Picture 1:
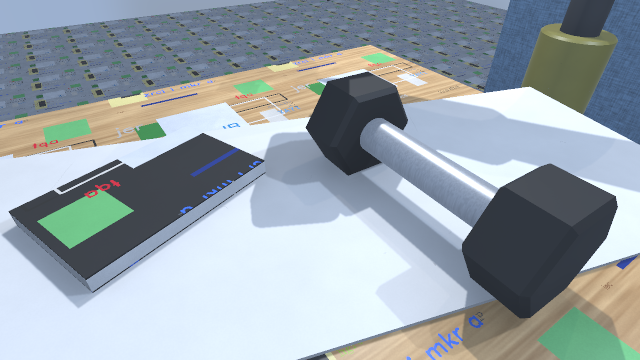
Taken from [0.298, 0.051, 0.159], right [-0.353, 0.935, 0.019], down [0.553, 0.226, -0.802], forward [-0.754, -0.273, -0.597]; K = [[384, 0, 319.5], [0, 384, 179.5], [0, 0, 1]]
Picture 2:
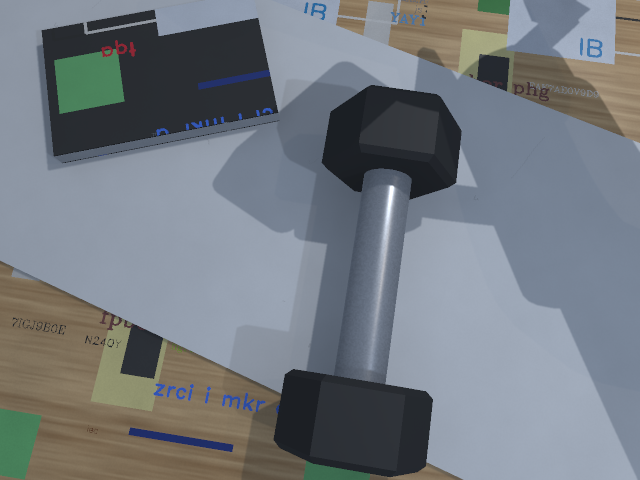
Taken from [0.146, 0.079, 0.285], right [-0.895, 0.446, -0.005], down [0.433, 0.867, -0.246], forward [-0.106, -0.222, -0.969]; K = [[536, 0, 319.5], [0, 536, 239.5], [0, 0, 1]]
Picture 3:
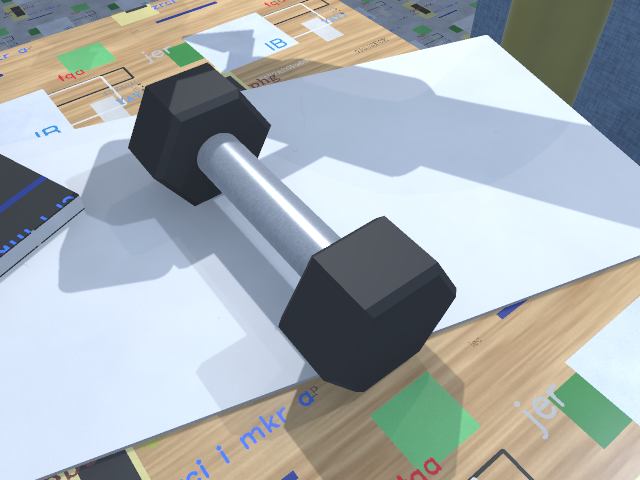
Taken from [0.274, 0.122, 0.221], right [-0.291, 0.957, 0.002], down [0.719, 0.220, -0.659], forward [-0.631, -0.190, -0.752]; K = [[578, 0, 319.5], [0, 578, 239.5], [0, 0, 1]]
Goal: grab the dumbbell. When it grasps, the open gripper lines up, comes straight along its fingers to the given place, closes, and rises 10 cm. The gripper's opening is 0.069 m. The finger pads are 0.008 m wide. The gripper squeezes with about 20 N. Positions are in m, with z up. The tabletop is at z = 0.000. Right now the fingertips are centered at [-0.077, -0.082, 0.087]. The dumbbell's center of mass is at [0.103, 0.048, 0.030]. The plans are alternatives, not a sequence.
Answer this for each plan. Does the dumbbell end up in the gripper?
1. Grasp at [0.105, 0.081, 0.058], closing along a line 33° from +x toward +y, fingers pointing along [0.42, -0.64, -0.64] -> No
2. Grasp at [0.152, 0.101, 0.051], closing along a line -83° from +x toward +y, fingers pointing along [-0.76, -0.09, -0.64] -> No
